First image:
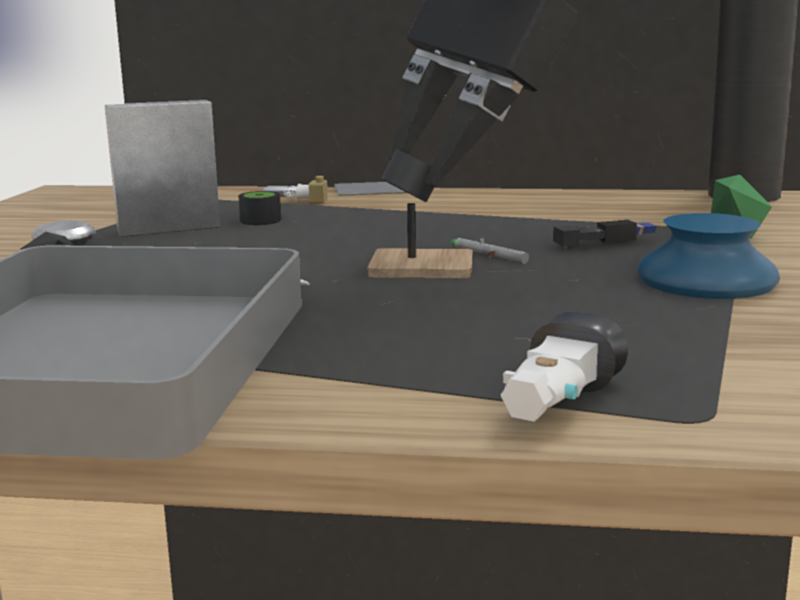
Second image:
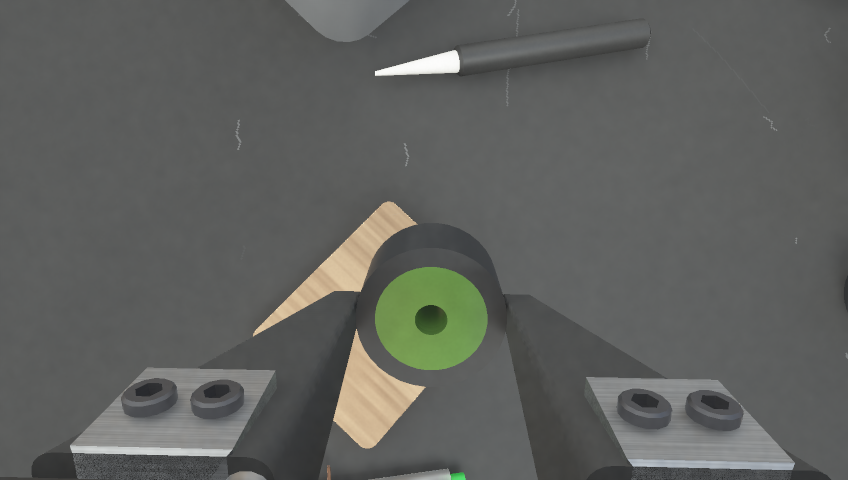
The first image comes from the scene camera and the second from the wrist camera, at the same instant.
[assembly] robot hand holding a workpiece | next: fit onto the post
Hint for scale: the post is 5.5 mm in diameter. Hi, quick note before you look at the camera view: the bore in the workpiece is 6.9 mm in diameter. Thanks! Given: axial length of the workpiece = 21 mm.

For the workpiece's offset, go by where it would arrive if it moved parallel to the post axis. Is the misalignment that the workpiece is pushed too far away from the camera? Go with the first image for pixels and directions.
Yes
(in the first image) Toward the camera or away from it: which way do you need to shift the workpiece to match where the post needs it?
Toward
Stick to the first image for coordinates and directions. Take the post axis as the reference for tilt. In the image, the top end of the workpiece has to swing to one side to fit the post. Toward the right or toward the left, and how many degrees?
Toward the left, 28°
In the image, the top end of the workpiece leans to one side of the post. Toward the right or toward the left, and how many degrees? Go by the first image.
Toward the right, 28°
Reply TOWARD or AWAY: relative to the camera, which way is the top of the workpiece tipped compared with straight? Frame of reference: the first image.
AWAY
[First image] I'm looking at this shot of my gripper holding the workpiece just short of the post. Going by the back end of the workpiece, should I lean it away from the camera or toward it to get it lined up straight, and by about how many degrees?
Toward the camera, 11°
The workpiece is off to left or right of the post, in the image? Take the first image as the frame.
Left
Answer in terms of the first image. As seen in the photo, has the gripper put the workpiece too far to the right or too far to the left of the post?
It has put it too far to the left.
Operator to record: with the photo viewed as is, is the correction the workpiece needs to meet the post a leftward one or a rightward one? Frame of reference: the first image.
Rightward
